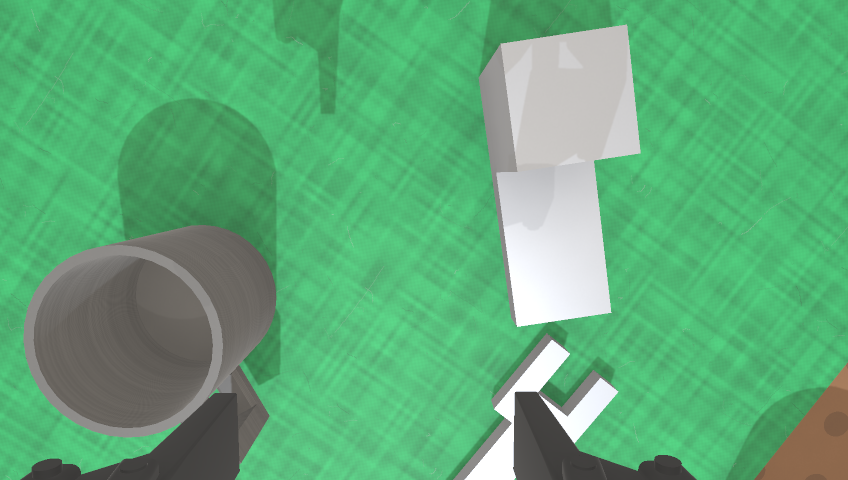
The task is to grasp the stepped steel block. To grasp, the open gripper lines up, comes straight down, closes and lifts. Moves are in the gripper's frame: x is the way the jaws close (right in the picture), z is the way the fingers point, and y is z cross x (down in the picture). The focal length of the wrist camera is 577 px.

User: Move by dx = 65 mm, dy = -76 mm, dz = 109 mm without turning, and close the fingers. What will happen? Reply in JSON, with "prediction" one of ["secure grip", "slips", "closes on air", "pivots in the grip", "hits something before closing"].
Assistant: {"prediction": "secure grip"}
